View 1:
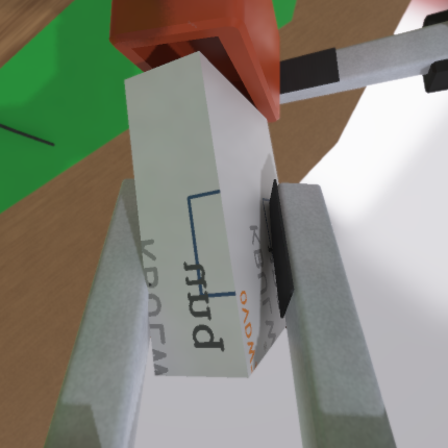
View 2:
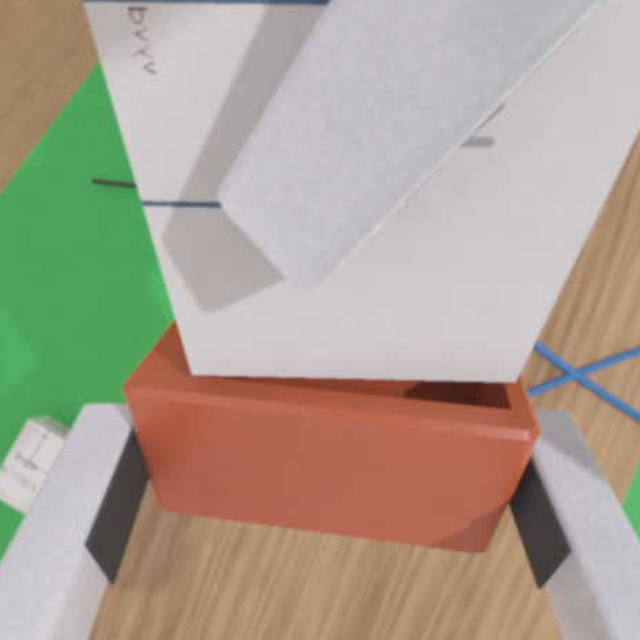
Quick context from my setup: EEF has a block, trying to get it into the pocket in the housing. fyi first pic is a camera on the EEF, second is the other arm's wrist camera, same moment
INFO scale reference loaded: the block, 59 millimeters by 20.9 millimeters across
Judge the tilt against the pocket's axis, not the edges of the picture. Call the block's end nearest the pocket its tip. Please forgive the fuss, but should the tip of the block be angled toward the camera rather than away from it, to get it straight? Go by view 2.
Yes
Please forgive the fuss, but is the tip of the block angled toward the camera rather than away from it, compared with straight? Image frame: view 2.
No
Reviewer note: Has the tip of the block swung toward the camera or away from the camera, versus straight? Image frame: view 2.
The tip has swung 11° away from the camera.
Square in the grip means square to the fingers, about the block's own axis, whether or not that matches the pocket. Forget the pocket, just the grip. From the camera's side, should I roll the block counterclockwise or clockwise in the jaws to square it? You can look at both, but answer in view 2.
clockwise
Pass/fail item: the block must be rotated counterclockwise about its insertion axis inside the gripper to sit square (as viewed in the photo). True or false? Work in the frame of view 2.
False
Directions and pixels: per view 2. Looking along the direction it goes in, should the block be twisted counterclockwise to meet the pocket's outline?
No.
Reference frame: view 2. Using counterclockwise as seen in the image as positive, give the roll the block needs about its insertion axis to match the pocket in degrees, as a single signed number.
-7
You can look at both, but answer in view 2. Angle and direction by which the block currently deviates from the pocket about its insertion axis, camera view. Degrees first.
7° counterclockwise
